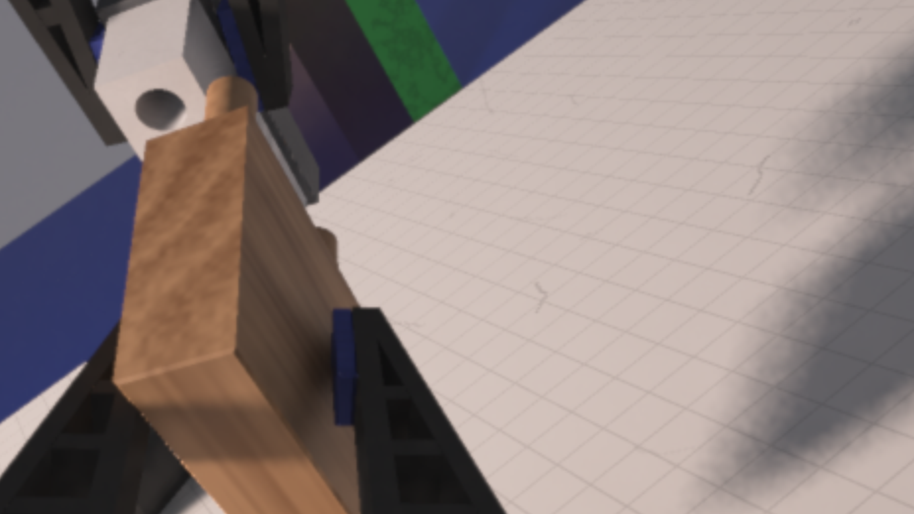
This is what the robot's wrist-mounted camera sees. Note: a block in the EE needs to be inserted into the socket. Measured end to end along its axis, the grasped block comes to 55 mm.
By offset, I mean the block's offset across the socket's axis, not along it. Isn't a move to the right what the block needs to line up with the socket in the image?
No
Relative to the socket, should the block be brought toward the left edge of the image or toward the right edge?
It should be brought toward the left edge.
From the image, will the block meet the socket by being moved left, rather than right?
Yes
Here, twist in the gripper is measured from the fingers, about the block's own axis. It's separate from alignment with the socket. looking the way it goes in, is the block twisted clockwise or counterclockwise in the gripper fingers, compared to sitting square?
counterclockwise
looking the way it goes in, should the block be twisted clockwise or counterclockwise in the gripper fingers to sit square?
clockwise
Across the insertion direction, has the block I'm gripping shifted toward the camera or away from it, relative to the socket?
It has shifted toward the camera.
